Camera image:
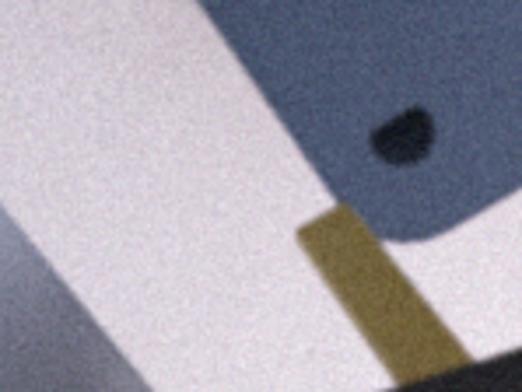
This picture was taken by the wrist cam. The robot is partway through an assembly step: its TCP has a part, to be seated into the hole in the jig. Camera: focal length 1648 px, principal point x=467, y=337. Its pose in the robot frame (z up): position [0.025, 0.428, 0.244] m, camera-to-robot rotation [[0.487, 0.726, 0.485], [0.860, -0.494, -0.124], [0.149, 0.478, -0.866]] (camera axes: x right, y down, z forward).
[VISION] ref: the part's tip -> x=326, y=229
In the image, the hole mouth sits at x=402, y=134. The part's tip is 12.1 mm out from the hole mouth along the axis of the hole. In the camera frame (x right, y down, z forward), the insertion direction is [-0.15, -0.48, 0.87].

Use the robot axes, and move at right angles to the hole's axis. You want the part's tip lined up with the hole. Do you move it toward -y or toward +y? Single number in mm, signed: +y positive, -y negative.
12

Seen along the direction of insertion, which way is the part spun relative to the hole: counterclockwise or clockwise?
It's spun clockwise.

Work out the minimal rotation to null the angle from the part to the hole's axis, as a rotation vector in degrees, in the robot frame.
[11, -3, 0]

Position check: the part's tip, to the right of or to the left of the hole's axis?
Left

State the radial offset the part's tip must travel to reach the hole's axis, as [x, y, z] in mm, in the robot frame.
[-0.4, 12.2, 0.0]

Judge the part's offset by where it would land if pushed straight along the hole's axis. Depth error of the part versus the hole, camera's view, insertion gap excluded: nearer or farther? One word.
farther

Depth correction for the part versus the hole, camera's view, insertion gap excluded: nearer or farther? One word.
nearer

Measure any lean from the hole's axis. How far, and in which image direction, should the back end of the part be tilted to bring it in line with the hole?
11.8° to the left

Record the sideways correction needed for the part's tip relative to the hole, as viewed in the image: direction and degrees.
Right, 11.8°

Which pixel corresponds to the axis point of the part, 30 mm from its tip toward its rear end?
x=407, y=335

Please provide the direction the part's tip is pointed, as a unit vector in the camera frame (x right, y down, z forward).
[-0.34, -0.41, 0.84]

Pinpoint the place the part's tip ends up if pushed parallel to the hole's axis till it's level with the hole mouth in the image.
x=319, y=187

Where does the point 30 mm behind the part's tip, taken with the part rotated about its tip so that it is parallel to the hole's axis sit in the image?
x=348, y=354
